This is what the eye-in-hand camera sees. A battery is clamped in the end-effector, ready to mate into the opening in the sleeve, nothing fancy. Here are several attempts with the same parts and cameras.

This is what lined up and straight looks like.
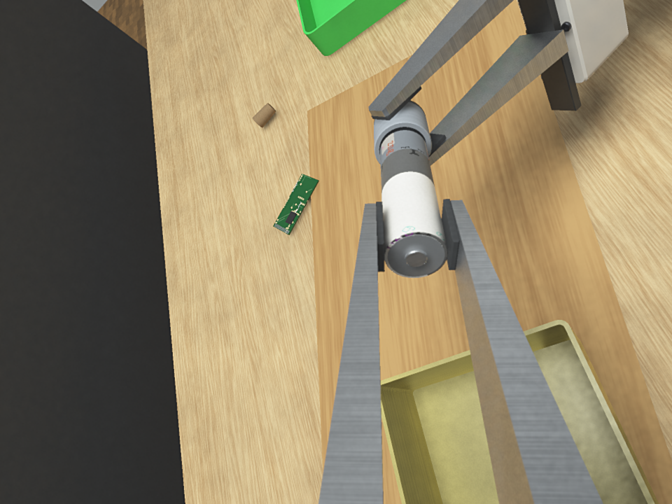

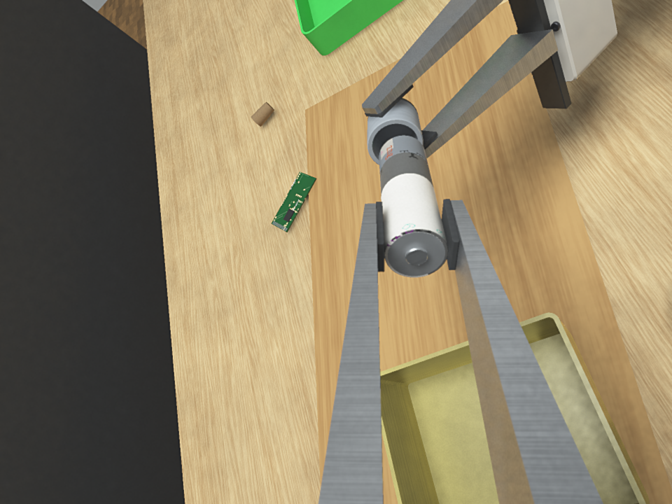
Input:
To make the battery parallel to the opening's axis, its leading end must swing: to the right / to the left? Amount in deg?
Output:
right, 1°
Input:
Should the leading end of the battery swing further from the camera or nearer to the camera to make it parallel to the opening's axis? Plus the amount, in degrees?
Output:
nearer, 3°
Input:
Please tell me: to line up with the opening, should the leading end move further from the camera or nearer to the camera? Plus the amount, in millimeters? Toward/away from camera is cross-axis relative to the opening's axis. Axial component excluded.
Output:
nearer, 2 mm
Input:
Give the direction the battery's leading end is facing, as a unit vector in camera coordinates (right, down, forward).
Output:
[0.04, -0.64, 0.77]

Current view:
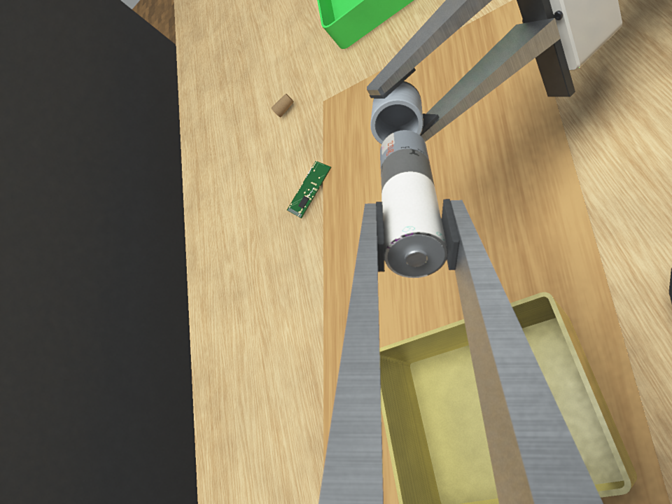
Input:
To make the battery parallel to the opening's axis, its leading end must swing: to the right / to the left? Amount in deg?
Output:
right, 3°
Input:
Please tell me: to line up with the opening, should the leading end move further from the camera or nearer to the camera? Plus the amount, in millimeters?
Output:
0 mm
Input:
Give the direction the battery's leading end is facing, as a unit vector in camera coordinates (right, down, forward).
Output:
[0.04, -0.68, 0.73]

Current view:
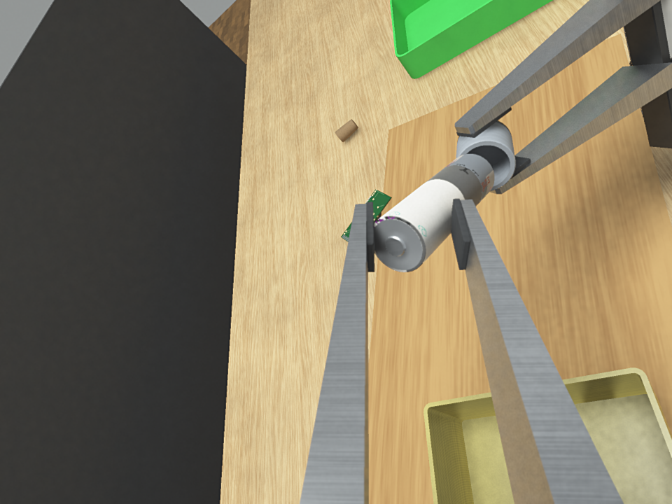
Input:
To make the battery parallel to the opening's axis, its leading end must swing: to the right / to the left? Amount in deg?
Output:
left, 19°
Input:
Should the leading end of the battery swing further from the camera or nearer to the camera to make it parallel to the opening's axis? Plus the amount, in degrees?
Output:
nearer, 10°
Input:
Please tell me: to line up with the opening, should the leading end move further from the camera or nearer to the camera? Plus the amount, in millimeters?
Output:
nearer, 1 mm
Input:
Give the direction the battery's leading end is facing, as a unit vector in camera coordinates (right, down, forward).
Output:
[0.56, -0.45, 0.69]

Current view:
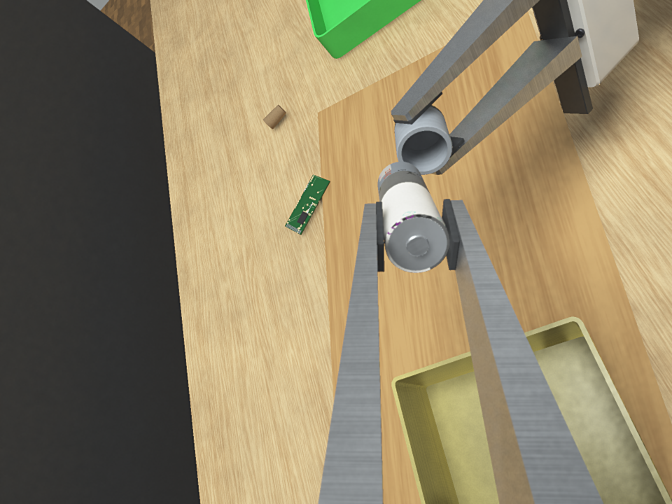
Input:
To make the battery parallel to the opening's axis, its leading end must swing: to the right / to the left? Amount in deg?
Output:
right, 4°
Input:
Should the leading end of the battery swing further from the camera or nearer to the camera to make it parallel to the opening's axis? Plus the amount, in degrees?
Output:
nearer, 17°
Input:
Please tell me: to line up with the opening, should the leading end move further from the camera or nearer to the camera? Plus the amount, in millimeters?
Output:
nearer, 7 mm
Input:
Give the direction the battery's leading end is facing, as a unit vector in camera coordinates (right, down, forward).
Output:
[0.04, -0.43, 0.90]

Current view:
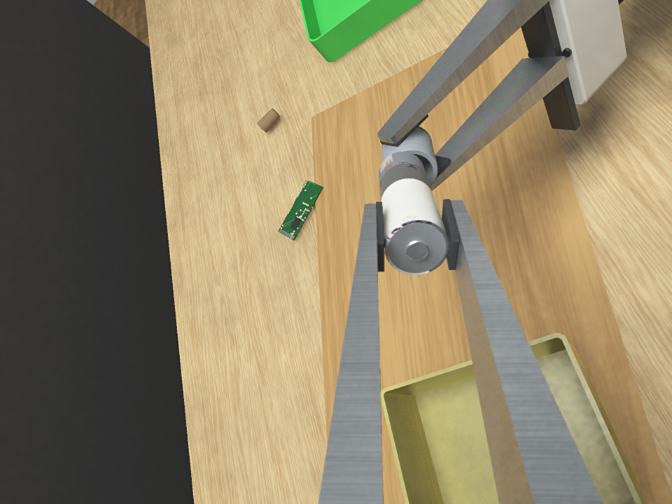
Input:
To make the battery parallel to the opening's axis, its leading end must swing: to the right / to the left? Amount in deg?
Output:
right, 2°
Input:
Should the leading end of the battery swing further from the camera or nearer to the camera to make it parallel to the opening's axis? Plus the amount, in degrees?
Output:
nearer, 12°
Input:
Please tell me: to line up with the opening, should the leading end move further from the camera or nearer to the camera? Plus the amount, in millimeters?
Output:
further, 4 mm
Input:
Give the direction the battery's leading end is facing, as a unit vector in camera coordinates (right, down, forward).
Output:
[0.04, -0.52, 0.85]

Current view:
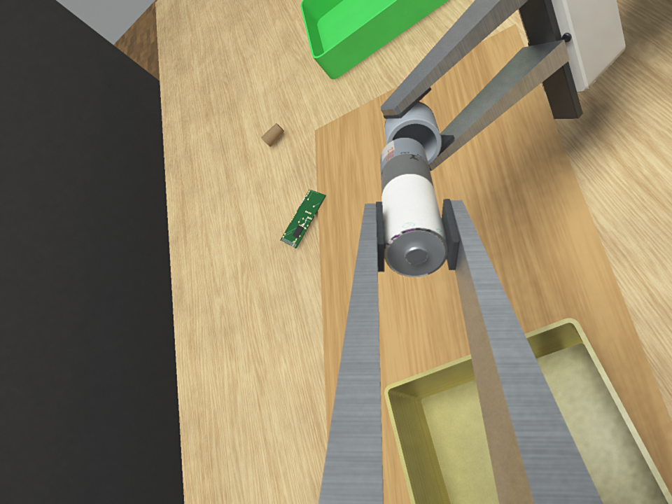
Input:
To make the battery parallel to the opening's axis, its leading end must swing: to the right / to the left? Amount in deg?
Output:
0°
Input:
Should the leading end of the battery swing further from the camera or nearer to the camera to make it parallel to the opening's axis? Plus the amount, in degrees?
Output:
0°
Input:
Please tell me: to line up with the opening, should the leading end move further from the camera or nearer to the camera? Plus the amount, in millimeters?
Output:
0 mm
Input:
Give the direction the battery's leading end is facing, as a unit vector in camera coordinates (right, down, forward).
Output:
[0.05, -0.62, 0.78]

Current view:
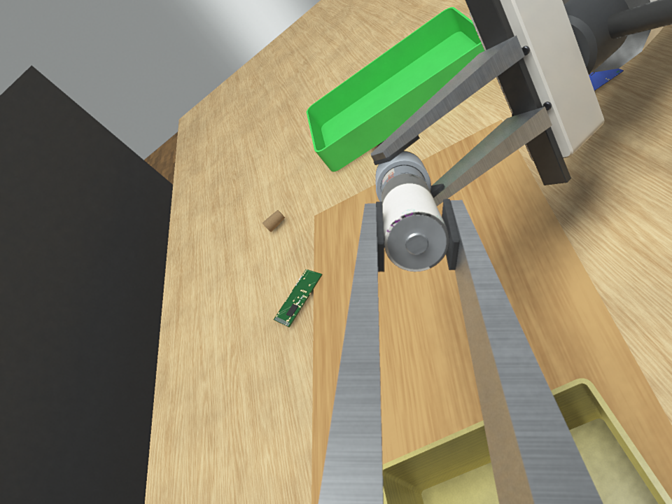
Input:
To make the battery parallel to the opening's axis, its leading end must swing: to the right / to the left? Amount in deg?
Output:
0°
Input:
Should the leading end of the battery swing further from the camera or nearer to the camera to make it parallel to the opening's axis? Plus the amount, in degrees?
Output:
0°
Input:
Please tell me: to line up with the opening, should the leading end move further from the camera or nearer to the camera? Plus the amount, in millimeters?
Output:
0 mm
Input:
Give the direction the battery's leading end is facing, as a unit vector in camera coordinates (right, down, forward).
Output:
[0.06, -0.40, 0.91]
